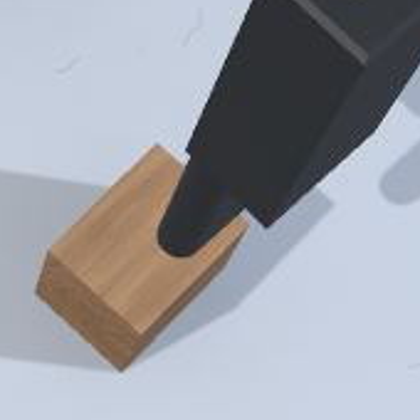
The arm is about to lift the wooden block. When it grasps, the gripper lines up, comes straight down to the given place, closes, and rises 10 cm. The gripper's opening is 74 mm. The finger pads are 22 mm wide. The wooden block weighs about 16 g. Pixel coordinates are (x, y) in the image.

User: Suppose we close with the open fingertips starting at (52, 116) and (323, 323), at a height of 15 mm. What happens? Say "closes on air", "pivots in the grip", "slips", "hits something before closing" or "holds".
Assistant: holds
